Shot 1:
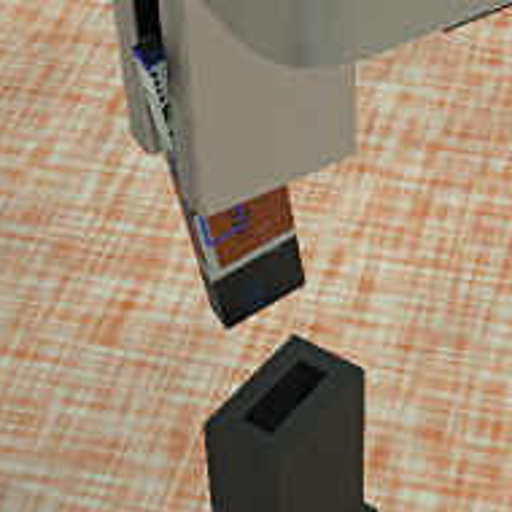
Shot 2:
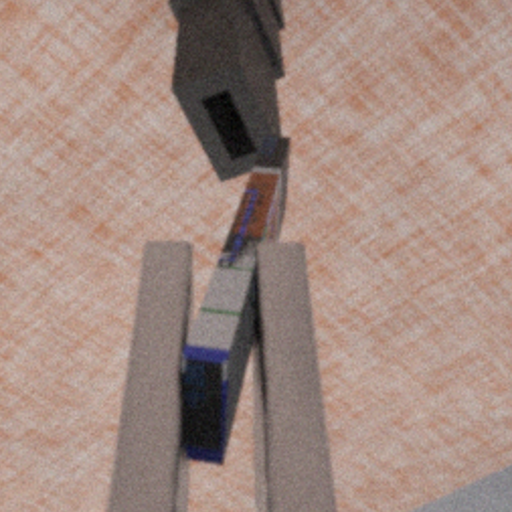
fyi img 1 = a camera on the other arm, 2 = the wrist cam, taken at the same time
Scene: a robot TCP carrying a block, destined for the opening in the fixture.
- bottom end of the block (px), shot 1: (259, 297)
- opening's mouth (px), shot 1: (285, 396)
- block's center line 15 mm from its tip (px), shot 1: (246, 246)
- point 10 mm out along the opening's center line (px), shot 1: (283, 352)
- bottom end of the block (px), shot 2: (275, 172)
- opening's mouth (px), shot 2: (229, 126)
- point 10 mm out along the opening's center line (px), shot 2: (230, 155)
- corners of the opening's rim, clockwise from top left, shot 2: (200, 99), (227, 89), (257, 151), (231, 160)
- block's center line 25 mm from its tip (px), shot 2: (256, 237)
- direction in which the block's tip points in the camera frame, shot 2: [0.17, -0.42, 0.89]
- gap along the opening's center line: 14.5 mm
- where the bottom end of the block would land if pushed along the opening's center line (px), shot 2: (271, 129)
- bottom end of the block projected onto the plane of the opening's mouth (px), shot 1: (262, 362)
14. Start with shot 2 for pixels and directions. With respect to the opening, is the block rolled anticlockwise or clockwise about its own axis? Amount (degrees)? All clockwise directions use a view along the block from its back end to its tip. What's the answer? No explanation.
clockwise, 24°
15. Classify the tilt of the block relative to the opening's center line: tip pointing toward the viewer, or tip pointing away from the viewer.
away
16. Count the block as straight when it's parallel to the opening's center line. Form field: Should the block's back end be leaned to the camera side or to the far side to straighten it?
The back end should be leaned 13° to the far side.
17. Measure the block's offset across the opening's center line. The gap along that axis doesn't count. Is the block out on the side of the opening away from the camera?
Yes
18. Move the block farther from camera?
No
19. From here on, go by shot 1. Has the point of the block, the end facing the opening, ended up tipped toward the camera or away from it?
Away from it
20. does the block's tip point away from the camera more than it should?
yes
